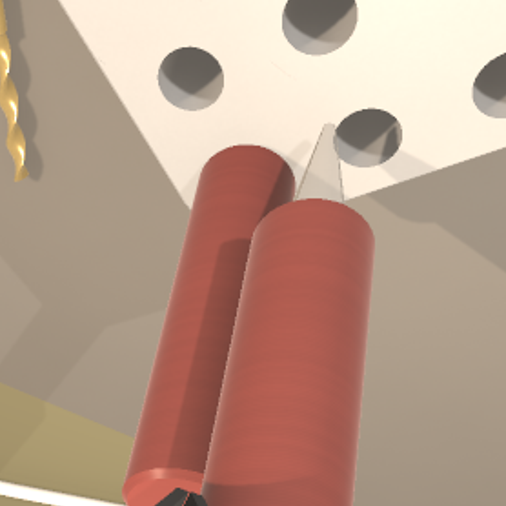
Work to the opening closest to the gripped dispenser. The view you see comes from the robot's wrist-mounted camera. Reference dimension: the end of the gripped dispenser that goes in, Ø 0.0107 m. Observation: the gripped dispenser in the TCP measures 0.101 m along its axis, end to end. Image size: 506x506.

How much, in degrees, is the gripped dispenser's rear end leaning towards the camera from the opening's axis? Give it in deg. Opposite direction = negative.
0

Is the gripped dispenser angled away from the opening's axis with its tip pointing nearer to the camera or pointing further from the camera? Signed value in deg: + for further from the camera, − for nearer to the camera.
0

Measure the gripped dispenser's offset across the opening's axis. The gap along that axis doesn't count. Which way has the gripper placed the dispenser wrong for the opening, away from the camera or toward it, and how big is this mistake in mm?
Toward the camera, 4 mm.
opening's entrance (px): (367, 139)
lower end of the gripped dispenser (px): (329, 128)
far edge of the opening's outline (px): (363, 167)
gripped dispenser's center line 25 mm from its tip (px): (314, 227)
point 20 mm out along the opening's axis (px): (360, 216)
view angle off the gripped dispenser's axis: 34°
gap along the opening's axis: 3 mm
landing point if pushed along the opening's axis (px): (330, 117)
